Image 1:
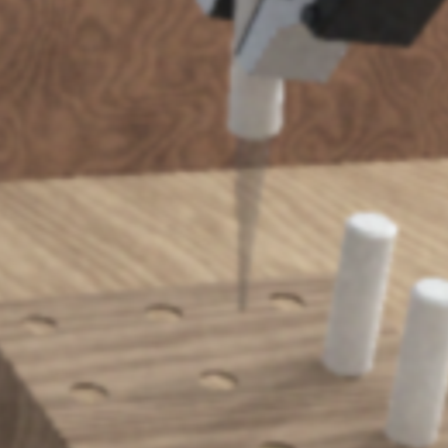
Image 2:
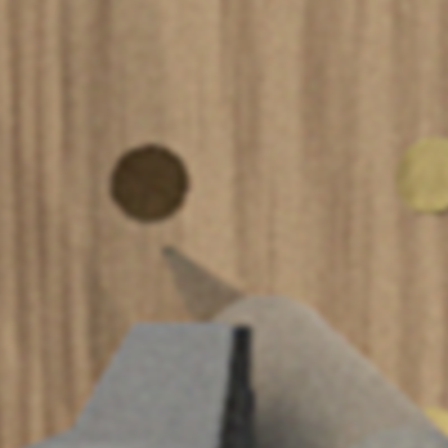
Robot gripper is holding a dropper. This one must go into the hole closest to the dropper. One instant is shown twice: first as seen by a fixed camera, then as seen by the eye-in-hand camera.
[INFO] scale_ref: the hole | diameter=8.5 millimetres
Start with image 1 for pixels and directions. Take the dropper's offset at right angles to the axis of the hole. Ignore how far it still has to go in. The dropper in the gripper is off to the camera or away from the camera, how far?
Away from the camera, 2.0 mm.

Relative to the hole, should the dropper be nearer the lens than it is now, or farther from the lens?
Nearer

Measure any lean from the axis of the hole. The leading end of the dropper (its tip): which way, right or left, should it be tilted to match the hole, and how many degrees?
Left, 4°

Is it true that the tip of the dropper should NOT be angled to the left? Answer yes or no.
no

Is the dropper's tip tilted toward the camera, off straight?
Yes.

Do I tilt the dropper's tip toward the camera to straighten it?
No.
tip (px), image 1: (241, 311)
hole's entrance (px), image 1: (218, 379)
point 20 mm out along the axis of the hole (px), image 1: (230, 299)
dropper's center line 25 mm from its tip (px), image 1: (248, 205)
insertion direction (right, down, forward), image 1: [-0.03, 0.88, 0.48]
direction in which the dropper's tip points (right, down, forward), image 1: [0.03, 0.91, 0.42]
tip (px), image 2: (169, 252)
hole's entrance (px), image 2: (149, 184)
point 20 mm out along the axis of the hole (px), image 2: (166, 228)
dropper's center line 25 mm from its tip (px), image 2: (219, 311)
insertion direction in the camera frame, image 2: [-0.19, -0.20, 0.96]
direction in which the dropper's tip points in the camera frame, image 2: [-0.26, -0.15, 0.95]
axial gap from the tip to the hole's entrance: 16.6 mm
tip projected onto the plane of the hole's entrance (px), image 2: (155, 214)
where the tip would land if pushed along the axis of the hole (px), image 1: (231, 377)
